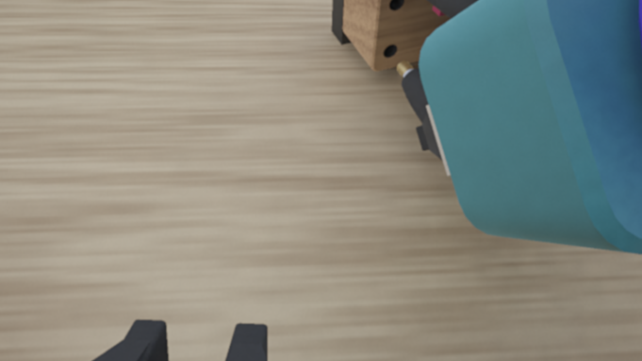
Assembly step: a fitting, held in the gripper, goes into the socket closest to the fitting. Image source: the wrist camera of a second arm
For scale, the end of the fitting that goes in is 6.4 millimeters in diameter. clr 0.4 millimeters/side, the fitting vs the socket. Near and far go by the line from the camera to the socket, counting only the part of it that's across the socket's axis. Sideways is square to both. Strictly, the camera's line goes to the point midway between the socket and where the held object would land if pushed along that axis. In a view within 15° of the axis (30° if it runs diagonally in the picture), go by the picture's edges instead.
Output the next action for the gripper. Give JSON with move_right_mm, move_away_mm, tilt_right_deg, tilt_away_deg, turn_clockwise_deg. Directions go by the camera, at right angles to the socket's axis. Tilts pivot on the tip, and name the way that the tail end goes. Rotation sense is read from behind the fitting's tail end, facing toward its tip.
{"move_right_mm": 0.1, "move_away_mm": 2.6, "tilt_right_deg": 0, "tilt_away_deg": 0, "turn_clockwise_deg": 0}
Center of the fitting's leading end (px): [402, 66]
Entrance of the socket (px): [390, 51]
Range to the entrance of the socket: 24.4 cm
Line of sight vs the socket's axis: 47°
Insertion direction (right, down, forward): [-0.40, -0.67, 0.63]
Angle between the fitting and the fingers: 51°
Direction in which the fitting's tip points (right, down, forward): [-0.40, -0.67, 0.63]
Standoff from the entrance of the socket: 14.5 mm
